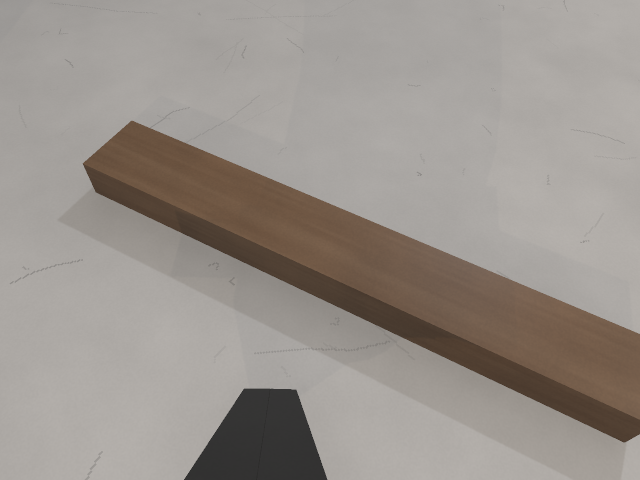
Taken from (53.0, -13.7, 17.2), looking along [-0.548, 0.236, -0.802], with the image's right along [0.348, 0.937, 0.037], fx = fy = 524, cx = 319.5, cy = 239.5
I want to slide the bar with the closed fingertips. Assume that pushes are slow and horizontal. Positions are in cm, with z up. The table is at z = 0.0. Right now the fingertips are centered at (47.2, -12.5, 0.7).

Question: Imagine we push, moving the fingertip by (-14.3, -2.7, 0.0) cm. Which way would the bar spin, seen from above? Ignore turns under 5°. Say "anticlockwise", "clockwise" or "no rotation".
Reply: clockwise

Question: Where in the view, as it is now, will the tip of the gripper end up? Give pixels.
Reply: (120, 128)

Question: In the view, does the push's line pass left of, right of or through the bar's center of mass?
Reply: Left of it

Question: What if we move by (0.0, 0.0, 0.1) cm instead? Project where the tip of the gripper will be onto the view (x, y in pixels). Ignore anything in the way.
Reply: (270, 398)

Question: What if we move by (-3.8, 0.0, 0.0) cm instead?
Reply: (239, 300)

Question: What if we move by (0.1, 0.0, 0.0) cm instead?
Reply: (271, 403)

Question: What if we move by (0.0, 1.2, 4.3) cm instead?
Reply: (309, 326)
